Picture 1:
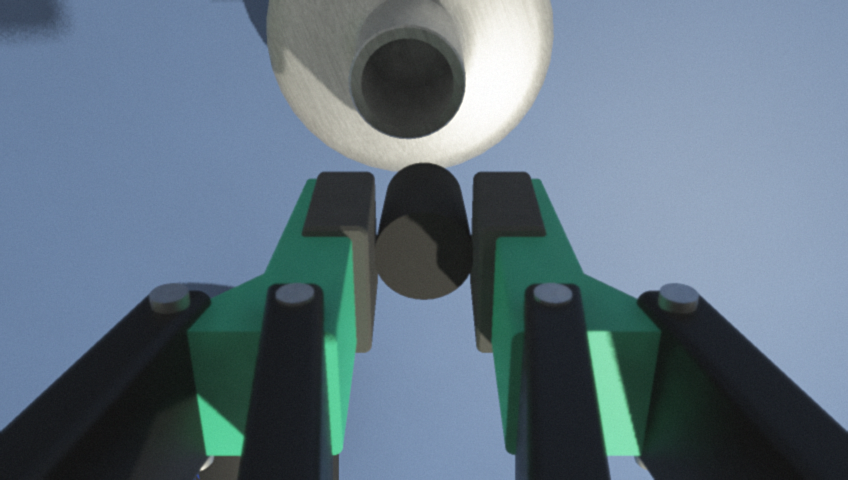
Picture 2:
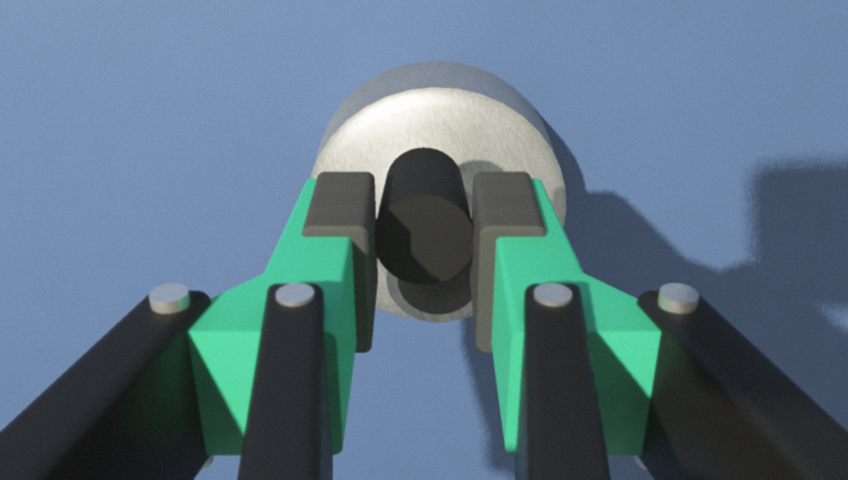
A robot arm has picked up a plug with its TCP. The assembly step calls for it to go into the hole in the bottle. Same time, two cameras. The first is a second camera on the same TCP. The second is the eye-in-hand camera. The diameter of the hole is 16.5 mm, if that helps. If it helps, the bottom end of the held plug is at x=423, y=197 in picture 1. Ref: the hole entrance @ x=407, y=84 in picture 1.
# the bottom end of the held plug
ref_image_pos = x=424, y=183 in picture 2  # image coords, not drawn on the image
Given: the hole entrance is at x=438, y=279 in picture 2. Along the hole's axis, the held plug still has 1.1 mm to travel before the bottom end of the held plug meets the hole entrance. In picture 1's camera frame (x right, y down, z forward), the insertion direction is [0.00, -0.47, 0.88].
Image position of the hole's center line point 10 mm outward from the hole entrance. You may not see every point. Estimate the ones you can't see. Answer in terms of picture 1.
x=406, y=102
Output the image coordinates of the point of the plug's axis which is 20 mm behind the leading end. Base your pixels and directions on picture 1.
x=423, y=248
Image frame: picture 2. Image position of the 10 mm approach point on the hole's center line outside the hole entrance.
x=439, y=306
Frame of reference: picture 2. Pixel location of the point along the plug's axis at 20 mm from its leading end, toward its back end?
x=424, y=232
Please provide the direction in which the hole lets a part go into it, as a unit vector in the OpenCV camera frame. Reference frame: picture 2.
[0.00, -0.47, 0.88]
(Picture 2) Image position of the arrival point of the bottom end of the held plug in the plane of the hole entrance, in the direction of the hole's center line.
x=424, y=180
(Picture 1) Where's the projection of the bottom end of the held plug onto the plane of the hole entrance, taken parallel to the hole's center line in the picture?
x=423, y=195
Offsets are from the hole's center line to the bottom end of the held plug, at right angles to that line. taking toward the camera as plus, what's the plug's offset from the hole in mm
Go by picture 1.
-21 mm
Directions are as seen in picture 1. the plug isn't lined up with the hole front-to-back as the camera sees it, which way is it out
back, away from the camera
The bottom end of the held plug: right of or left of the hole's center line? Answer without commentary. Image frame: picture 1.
right
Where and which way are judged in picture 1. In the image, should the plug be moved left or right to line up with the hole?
Left
